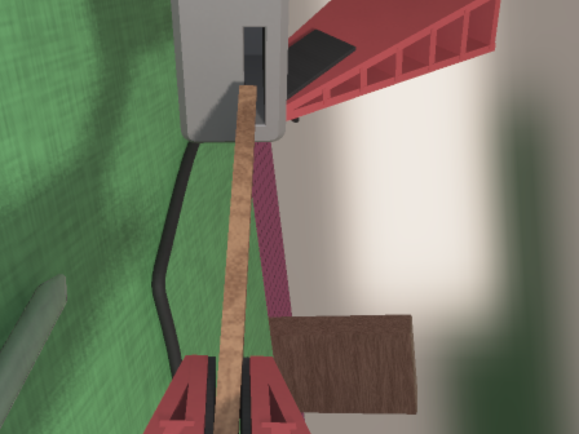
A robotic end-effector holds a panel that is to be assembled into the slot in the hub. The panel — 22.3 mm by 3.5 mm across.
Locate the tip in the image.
(246, 124)

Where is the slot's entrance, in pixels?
(254, 78)

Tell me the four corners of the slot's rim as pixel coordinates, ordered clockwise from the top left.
(243, 27), (265, 27), (264, 125), (244, 125)

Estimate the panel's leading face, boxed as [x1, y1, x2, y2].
[238, 84, 256, 160]

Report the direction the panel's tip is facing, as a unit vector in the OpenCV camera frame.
[0.06, -0.77, 0.64]

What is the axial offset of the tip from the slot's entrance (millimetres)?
2 mm

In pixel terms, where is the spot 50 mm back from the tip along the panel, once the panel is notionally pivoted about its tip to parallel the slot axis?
(248, 300)

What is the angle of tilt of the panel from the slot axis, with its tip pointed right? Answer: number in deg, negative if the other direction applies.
3

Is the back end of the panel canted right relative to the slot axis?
No

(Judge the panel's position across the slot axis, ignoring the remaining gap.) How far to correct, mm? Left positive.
-2 mm

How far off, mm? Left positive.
2 mm

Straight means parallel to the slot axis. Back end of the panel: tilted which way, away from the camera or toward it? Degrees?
Away from the camera, 10°

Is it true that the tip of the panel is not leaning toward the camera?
No

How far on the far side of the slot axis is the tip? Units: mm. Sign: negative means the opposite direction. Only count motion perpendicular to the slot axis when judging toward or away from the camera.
10

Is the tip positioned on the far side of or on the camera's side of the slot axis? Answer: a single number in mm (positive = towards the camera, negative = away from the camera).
-10

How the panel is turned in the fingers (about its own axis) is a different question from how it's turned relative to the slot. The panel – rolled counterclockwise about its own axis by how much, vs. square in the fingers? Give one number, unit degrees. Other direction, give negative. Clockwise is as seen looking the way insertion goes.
0

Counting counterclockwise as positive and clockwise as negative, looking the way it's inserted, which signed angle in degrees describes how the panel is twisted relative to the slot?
-2°

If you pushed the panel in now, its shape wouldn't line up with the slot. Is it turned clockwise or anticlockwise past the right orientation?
It's turned clockwise past it.
